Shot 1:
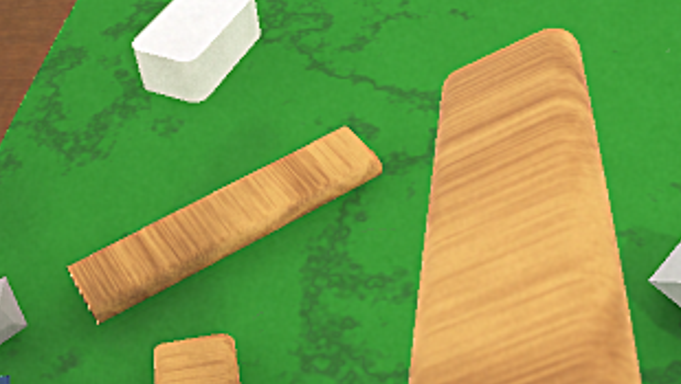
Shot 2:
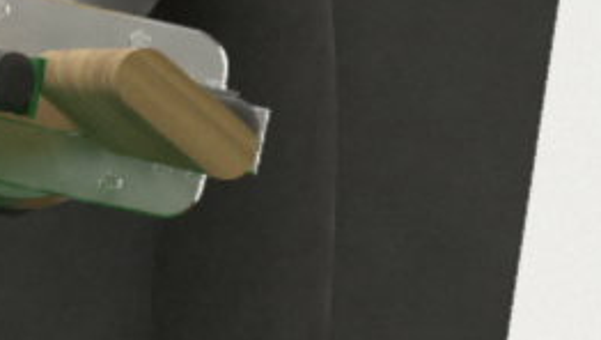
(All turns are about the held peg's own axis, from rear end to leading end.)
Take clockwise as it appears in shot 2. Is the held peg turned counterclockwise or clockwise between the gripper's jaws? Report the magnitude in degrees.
28 degrees clockwise
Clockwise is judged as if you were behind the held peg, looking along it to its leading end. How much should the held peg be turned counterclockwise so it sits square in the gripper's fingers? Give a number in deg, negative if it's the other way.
-28
